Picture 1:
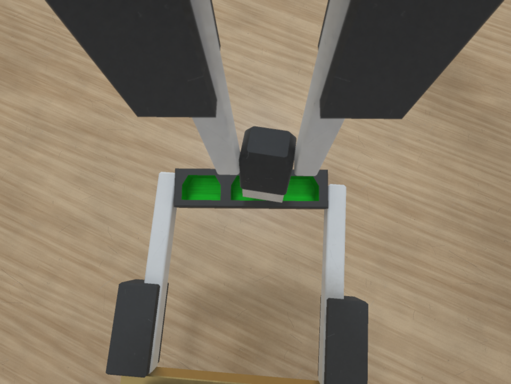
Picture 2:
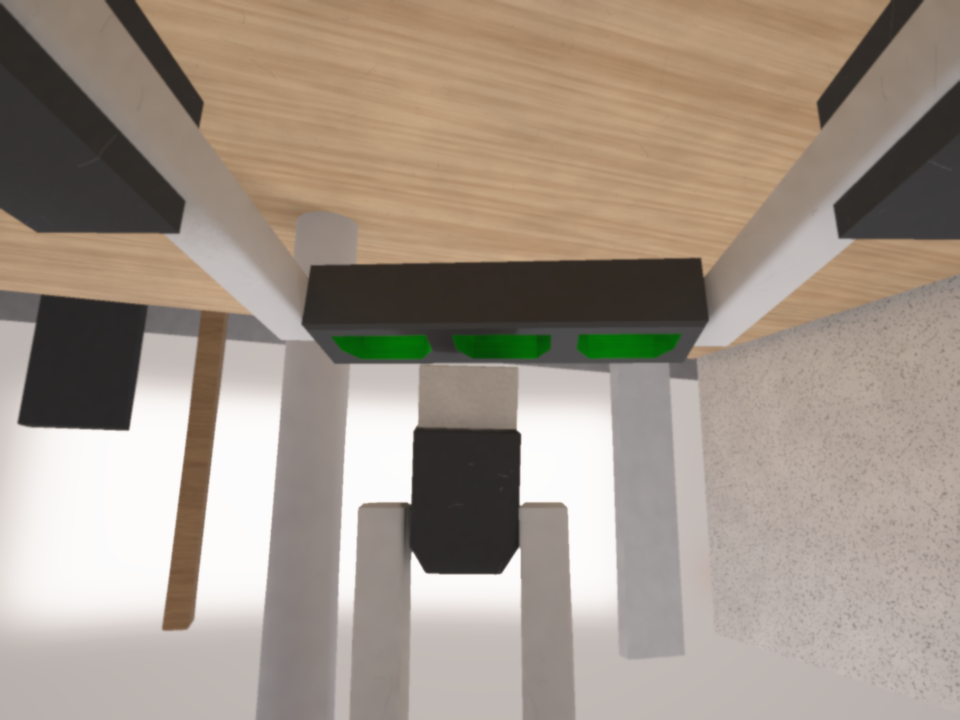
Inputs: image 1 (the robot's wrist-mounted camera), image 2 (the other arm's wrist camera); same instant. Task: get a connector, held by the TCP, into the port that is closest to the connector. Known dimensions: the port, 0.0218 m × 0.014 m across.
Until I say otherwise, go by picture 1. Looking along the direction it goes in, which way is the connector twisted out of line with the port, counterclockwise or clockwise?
It's twisted 9° clockwise out of line.
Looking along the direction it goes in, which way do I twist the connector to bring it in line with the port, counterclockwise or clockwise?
Twist it 9° counterclockwise.
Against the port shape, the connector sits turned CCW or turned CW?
CW
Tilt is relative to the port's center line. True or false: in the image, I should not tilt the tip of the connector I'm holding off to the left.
True
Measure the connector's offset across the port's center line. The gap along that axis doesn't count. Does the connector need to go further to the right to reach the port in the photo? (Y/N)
N
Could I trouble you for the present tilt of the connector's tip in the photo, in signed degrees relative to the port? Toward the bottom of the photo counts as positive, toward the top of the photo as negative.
+21°
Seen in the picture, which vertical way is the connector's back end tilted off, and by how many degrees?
Up, 21°
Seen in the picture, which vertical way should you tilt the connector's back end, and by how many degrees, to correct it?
Down, 21°
